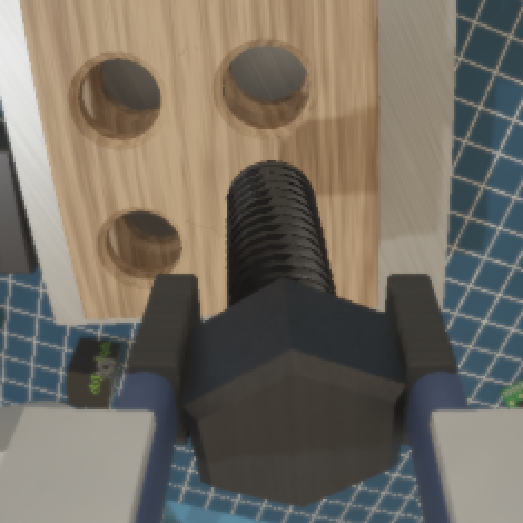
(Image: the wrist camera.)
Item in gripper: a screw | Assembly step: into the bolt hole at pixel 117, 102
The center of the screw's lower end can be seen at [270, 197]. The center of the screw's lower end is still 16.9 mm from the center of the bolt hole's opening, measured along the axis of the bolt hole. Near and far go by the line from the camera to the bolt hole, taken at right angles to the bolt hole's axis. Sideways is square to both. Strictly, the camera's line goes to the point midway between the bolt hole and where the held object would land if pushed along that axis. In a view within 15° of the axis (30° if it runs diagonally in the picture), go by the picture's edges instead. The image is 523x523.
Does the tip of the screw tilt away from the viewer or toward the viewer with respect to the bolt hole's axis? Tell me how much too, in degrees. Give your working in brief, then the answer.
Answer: Tip at [270, 197]
50 mm back along its center line: [288, 355]
If it were straight, that would be at [261, 329]
The difference has a component of 17.9 px away from the viewer
At about 5.13 px/mm, that's 17.9 / 5.13 = 3.5 mm
Its rear end leans asin(3.5 / 50) = 4° that way, so its tip points toward the viewer
Final answer: toward, 4°
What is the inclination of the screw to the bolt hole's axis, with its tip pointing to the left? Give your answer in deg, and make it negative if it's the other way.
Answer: +7
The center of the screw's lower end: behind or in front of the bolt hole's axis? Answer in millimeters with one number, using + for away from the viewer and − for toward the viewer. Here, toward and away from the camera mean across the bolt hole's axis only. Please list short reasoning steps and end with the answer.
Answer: Tip at [270, 197], bolt hole at [117, 102]
Gap along the axis ≈ 16.9 mm
Pushed straight in, it lands at [272, 168]
Its miss has a component of 9.0 px away from the viewer
Scale that way ≈ 3.89 px/mm
Offset = 9.0 / 3.89 = 2.3 mm
Final answer: +2.3
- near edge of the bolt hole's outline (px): [130, 62]
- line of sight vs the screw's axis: 31°
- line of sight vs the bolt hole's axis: 22°
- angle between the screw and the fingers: 8°
